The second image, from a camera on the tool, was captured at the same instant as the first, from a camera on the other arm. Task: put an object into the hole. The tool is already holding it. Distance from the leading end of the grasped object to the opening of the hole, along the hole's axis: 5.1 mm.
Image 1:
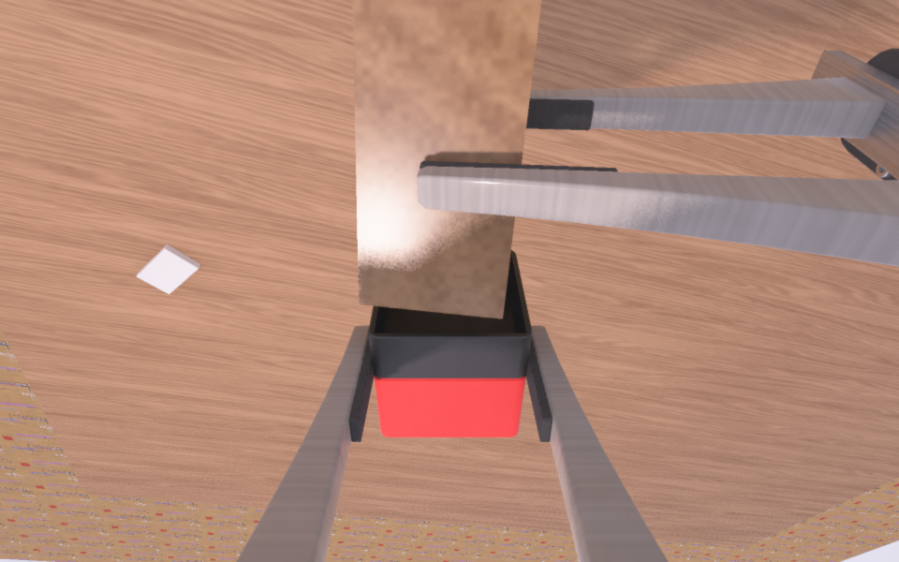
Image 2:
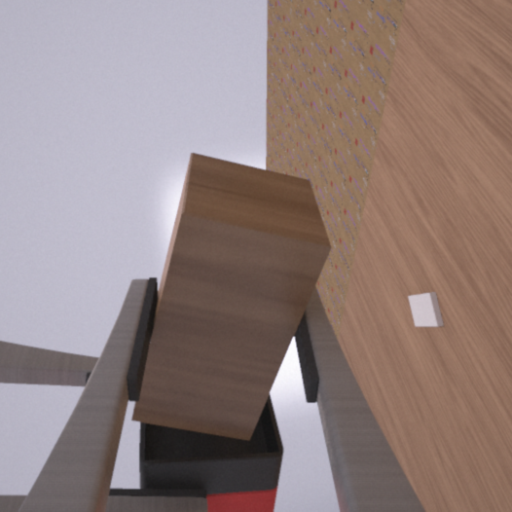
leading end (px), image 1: (438, 281)
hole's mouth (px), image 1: (449, 287)
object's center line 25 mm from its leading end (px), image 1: (443, 193)
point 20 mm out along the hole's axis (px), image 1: (450, 227)
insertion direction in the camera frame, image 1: [0.00, 0.81, 0.59]
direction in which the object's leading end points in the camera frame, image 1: [-0.06, 0.90, 0.43]
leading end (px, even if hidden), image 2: (194, 384)
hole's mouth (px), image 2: (207, 403)
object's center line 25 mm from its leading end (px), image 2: (212, 328)
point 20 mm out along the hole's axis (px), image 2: (210, 356)
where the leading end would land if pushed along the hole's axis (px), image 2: (193, 396)
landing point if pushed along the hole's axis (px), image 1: (438, 296)
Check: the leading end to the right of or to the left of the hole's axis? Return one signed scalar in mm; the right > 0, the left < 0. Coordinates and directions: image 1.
-3.2
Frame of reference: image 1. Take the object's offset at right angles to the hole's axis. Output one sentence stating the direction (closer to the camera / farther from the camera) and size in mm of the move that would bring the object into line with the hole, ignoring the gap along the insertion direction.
Move it 4.2 mm farther from the camera.
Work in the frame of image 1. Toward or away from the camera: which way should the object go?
Away from the camera
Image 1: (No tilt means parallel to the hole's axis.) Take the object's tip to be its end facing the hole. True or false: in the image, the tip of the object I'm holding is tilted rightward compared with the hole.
False
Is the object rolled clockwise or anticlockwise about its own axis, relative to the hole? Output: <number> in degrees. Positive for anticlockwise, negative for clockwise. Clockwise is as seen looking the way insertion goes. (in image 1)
-6
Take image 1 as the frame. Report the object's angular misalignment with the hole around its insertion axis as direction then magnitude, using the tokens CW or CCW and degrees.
CW 6
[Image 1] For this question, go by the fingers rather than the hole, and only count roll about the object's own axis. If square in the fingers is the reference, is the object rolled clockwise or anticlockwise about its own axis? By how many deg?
0 degrees
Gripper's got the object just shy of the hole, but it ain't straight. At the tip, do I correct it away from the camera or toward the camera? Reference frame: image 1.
Away
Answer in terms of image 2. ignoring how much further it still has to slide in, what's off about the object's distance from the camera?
it's too far
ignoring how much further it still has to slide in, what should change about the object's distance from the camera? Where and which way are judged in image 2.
make it closer
